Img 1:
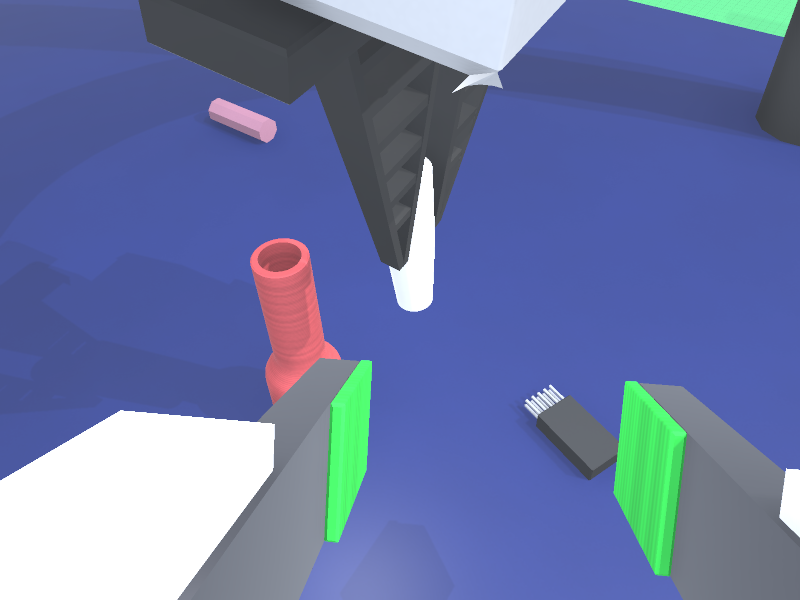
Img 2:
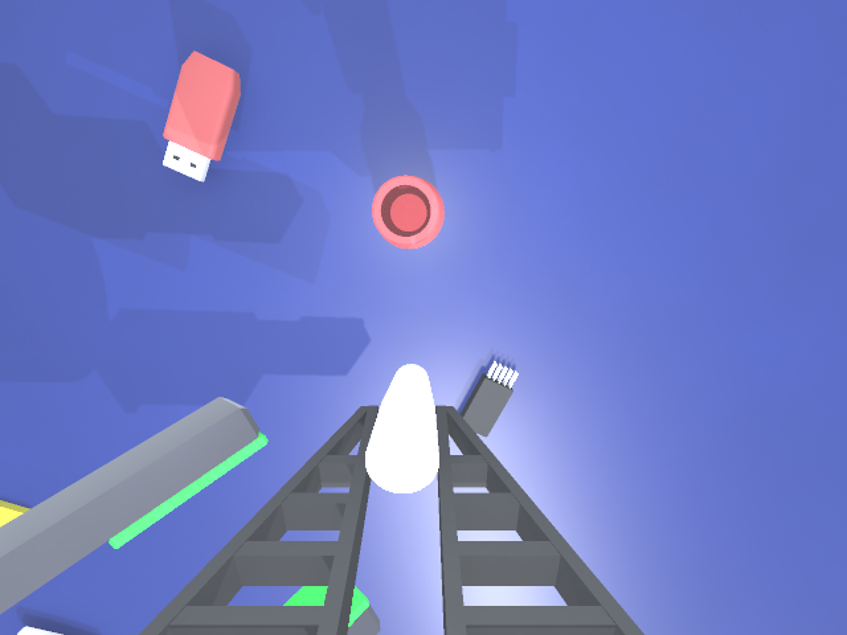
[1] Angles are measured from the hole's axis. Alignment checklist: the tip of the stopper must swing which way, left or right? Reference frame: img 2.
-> left
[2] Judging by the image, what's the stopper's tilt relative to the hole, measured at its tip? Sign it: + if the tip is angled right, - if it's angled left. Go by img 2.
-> 2°
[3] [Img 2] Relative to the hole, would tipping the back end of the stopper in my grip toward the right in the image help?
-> Yes
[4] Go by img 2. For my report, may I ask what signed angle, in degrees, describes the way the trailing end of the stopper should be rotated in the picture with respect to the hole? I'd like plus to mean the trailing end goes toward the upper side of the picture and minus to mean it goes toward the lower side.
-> -2°
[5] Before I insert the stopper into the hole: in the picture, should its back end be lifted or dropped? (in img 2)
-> Dropped
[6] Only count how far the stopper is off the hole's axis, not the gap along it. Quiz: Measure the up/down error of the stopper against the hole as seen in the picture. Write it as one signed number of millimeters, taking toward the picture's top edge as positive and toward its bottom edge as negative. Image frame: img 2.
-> -40.2 mm
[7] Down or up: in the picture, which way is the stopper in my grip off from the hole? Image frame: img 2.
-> down
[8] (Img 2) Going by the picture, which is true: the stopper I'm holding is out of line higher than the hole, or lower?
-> lower
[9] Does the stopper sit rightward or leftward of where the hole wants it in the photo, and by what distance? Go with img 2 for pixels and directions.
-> Rightward, 1.0 mm
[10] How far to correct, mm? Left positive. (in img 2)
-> 1.0 mm
